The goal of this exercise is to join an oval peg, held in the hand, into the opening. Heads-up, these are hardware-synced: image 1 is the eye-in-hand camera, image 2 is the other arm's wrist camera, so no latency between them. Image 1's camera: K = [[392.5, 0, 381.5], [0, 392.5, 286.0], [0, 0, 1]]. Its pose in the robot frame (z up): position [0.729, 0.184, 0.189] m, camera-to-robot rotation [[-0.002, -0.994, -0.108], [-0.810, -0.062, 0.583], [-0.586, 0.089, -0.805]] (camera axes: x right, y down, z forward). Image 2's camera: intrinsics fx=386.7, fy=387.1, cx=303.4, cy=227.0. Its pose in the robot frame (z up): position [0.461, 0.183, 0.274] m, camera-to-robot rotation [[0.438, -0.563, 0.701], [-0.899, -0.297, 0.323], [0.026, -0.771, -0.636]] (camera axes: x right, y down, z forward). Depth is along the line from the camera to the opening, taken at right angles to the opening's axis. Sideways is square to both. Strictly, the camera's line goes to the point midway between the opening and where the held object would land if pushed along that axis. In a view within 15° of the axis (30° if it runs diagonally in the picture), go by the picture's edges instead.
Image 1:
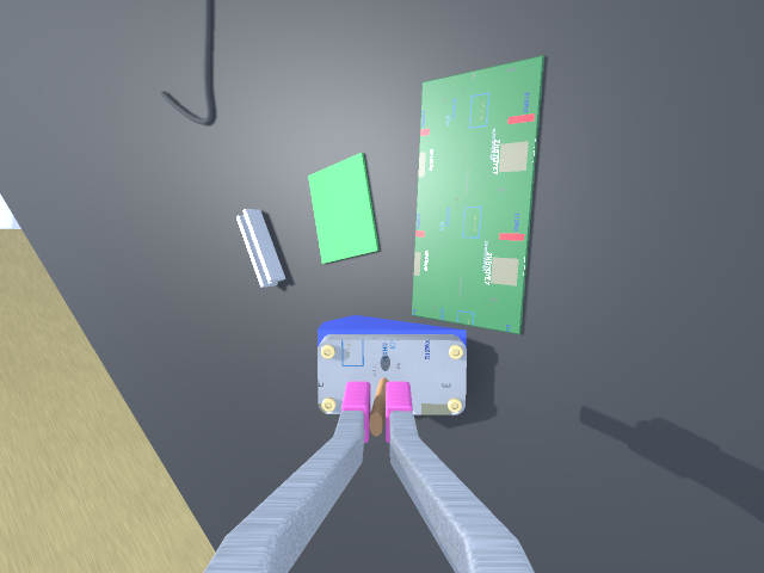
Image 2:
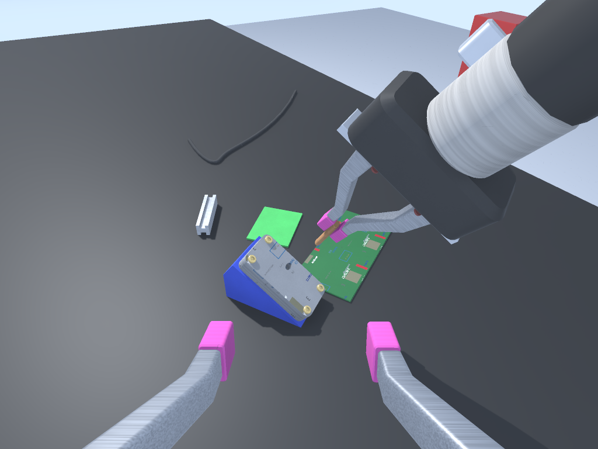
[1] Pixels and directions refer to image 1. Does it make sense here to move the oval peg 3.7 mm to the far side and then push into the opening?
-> No. Tilt the oval peg's tail end 4.6° right and 2.8° to the near side, pivoting on its leading end. Then make that move, and guide it straight in.
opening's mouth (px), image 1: (385, 362)
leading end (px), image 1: (384, 387)
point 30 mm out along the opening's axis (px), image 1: (384, 384)
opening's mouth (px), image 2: (288, 266)
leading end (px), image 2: (317, 242)
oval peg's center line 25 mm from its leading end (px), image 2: (333, 226)
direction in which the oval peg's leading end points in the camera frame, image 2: [-0.45, 0.49, 0.74]
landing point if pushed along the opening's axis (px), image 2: (290, 263)
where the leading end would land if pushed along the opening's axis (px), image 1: (385, 355)
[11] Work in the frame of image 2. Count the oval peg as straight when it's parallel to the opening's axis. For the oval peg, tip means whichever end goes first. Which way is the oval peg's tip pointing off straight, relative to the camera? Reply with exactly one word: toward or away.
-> away
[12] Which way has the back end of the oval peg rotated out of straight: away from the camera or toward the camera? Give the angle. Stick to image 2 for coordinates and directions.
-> Toward the camera, 3.7°
